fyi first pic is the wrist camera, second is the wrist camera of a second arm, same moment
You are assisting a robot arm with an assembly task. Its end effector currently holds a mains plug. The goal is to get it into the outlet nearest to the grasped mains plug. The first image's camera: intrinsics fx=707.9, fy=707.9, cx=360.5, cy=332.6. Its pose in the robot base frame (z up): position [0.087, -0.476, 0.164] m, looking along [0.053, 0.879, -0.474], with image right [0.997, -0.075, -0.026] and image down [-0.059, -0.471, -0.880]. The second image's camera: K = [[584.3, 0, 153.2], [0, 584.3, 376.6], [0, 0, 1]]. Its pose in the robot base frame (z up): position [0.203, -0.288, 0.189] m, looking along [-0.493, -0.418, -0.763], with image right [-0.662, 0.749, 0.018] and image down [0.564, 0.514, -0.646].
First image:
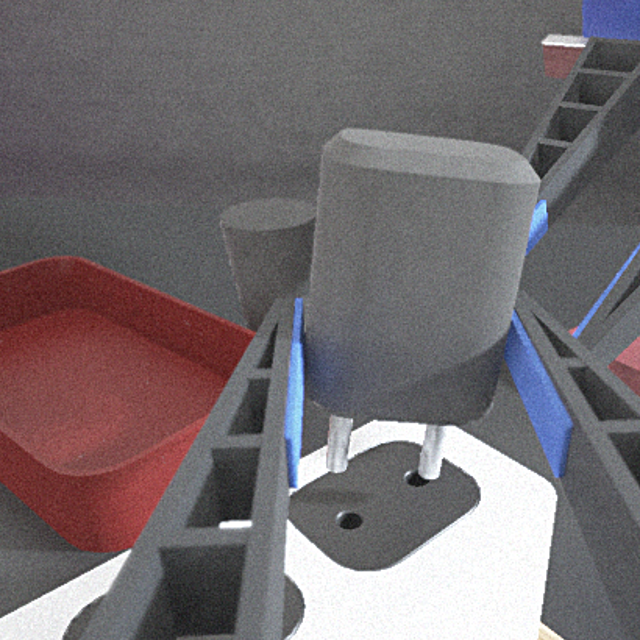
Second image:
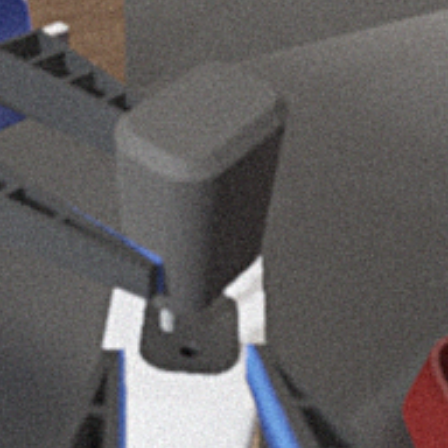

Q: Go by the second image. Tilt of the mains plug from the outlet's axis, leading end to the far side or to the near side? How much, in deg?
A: 10 degrees to the far side

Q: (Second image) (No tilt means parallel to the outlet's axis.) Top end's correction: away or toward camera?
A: away
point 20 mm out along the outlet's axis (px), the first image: (383,419)
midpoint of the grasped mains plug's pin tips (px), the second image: (191,307)
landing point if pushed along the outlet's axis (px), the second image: (189,325)

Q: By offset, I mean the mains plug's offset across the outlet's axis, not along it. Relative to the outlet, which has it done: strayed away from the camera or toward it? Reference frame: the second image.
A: away

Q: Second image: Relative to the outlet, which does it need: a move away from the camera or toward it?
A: toward
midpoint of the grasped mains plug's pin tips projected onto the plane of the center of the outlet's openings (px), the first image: (382,500)

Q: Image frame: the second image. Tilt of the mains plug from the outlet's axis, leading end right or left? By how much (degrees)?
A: 1 degree right
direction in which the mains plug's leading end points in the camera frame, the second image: [0.02, 0.51, 0.86]

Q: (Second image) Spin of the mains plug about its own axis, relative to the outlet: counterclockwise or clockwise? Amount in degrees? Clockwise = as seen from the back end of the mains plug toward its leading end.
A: 38 degrees clockwise

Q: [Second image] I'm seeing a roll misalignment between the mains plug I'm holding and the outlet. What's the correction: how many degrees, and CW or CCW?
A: 38° CCW
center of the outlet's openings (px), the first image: (384,498)
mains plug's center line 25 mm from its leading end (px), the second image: (194,248)
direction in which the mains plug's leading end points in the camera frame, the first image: [-0.11, 0.92, 0.39]
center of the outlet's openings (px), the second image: (190,327)
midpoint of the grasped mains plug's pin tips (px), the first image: (382,471)
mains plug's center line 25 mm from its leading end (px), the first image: (398,361)
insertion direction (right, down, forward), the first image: [0.03, 0.88, 0.47]
